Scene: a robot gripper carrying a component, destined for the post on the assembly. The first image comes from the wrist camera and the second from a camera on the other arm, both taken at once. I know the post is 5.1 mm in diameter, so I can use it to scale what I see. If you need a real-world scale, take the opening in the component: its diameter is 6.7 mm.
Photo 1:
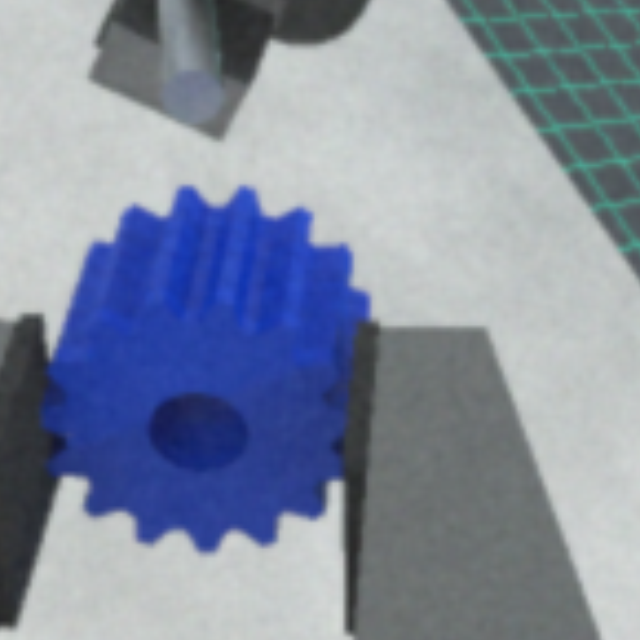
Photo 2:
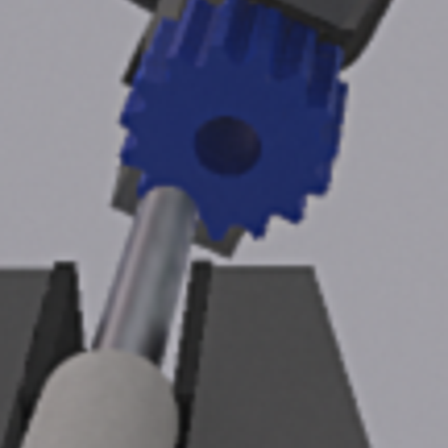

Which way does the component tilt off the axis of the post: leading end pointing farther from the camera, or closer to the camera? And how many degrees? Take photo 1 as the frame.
1.1° farther
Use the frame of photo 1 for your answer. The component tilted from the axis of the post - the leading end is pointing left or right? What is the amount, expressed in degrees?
9.5° right
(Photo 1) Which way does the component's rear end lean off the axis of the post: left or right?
Left
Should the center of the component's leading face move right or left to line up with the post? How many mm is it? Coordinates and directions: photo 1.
1 mm left
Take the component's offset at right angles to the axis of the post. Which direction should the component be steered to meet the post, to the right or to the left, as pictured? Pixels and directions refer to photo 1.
It should be steered to the left.
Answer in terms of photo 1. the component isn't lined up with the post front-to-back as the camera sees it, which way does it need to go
forward, toward the camera
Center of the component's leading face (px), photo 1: [223, 308]
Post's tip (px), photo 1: [192, 96]
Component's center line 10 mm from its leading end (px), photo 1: [206, 395]
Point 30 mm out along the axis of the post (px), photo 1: [206, 312]
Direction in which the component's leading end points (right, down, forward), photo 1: [0.00, -0.48, 0.88]
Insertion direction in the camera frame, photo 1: [-0.16, -0.49, 0.86]
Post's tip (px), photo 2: [167, 215]
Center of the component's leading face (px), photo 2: [227, 146]
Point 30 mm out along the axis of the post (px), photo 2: [201, 99]
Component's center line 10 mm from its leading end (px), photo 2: [240, 98]
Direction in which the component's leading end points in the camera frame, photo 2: [-0.06, 0.43, -0.90]
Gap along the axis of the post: 24 mm
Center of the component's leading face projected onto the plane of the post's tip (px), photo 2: [204, 247]
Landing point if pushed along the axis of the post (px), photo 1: [210, 136]
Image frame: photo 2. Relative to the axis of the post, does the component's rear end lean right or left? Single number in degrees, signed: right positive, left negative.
0.9
